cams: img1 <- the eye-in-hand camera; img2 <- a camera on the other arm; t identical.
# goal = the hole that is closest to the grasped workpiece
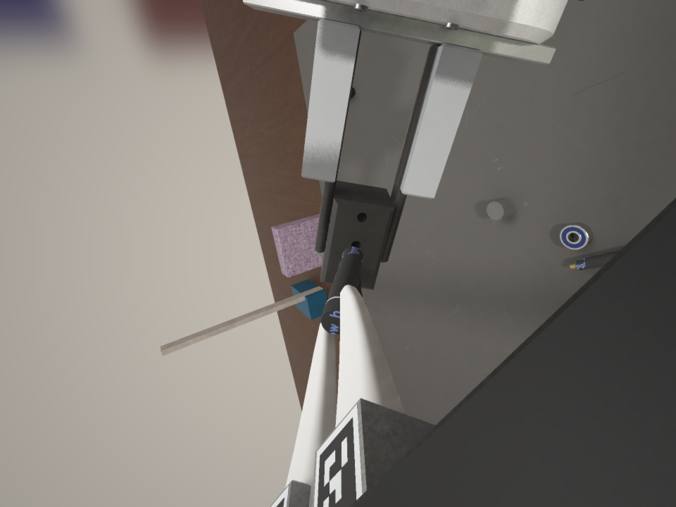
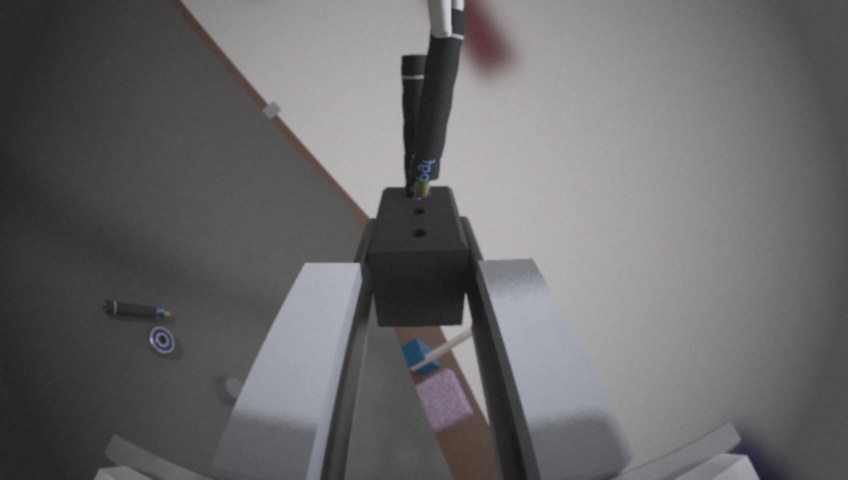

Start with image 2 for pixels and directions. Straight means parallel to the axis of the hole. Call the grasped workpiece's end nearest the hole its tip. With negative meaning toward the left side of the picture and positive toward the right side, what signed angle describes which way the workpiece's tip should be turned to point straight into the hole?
+9°
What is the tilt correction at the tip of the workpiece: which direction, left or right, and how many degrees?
Right, 9°
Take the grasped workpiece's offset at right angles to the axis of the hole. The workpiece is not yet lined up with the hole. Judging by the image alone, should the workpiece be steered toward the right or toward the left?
Toward the left
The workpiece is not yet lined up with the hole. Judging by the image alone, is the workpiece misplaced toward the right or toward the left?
Toward the right
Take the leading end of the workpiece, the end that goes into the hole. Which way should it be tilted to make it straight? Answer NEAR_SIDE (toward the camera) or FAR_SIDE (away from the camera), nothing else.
NEAR_SIDE
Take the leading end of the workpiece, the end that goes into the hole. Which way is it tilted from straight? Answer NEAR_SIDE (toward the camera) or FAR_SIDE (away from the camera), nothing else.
FAR_SIDE
